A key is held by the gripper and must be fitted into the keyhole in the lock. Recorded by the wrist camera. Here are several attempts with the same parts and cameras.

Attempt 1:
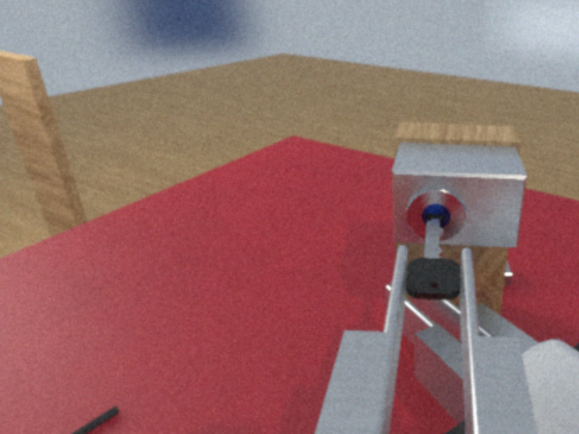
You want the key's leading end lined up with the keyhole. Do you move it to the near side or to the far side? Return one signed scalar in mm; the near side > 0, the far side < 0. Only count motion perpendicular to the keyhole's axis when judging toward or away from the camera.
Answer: 0.0

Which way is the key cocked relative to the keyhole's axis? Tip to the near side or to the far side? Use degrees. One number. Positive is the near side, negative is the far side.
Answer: 0

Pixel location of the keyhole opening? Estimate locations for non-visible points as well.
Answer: (436, 216)

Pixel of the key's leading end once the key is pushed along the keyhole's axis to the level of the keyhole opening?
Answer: (436, 216)

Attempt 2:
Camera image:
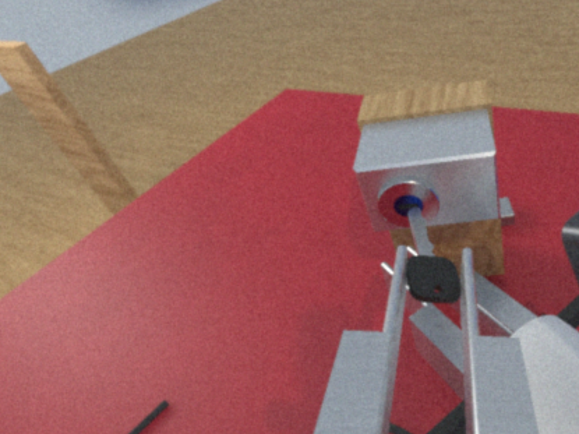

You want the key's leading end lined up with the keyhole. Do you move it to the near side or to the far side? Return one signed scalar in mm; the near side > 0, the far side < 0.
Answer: 1.4

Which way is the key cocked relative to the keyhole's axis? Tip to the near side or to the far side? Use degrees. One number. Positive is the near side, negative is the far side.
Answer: -3

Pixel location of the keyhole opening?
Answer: (408, 206)

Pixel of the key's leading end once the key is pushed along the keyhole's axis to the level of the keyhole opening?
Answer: (416, 208)

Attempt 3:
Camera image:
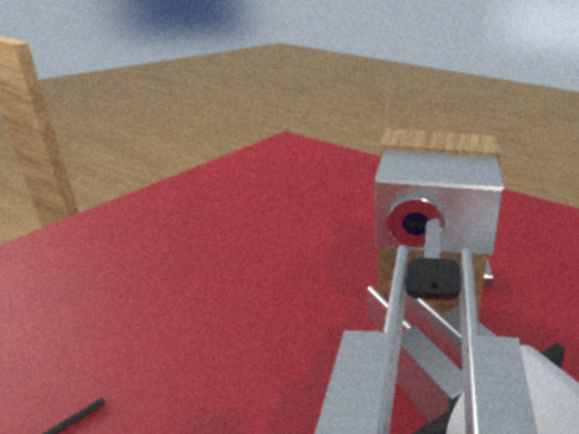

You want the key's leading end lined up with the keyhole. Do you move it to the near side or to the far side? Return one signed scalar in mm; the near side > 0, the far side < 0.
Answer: -9.0

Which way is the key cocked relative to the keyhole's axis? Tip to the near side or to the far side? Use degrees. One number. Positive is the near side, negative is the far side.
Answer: -1

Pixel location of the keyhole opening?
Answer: (416, 223)

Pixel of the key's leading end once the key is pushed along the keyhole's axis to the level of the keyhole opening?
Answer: (436, 210)

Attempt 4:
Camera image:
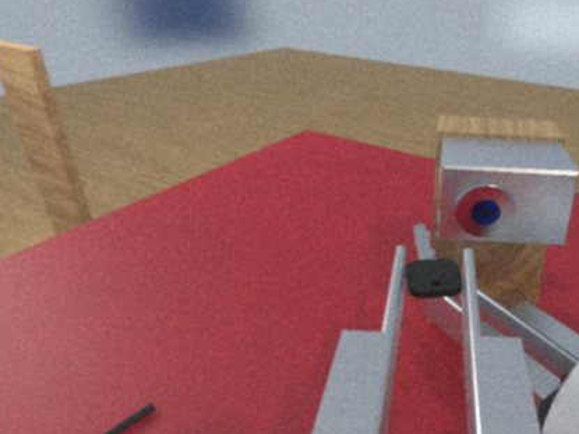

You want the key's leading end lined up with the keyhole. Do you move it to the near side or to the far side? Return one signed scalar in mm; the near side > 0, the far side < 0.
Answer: 5.7

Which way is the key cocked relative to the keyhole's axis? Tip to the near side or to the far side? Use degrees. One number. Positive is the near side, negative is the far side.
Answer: -4

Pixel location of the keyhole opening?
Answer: (485, 212)

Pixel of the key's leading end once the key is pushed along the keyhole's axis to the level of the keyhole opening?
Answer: (421, 224)

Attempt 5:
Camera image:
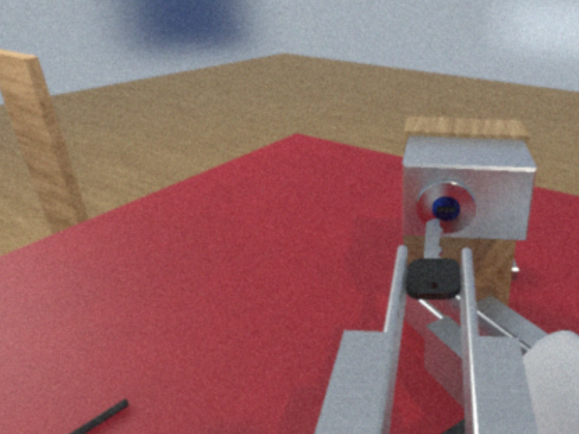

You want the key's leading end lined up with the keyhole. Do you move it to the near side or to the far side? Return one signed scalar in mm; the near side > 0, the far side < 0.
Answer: 3.4

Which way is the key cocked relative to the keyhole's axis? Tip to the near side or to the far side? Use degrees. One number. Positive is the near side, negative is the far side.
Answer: 0

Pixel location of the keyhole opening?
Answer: (446, 208)

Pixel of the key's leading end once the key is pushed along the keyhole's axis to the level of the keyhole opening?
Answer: (436, 214)

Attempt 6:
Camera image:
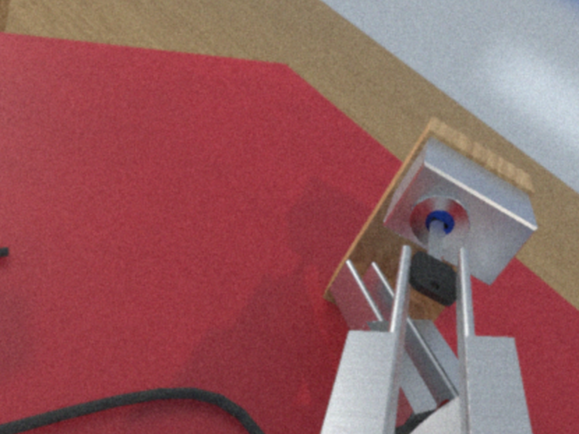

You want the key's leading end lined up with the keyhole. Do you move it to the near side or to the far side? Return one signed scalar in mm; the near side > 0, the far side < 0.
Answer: 0.0

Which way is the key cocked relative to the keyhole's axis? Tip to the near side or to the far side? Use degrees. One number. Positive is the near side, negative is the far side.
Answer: 0

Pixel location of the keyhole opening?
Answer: (439, 223)

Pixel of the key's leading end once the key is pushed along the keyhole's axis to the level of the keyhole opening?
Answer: (439, 223)
